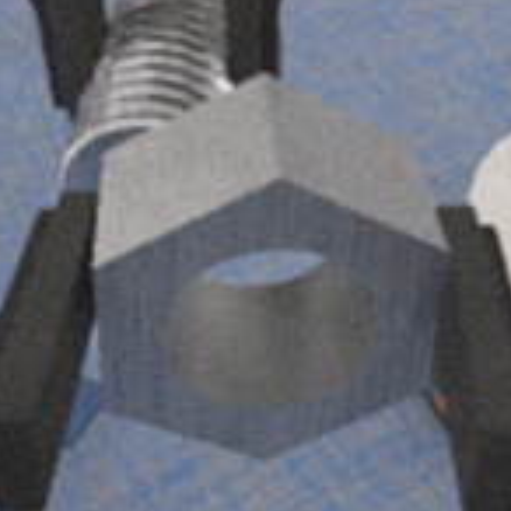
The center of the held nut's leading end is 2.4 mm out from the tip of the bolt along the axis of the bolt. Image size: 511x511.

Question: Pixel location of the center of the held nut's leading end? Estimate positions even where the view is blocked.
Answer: (258, 215)

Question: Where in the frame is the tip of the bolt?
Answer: (145, 193)

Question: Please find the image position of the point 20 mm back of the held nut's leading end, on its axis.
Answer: (272, 331)

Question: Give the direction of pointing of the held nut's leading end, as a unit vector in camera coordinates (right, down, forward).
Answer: [-0.13, -0.50, 0.86]

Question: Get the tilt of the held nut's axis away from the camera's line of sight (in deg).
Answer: 41°

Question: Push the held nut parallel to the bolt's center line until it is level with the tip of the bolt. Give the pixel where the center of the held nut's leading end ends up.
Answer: (259, 203)

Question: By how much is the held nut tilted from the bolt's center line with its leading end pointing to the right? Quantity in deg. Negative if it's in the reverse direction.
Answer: -7

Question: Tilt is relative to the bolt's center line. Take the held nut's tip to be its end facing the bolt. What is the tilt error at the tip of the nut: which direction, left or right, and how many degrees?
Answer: Left, 7°

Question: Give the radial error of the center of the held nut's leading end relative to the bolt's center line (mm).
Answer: 15.0 mm
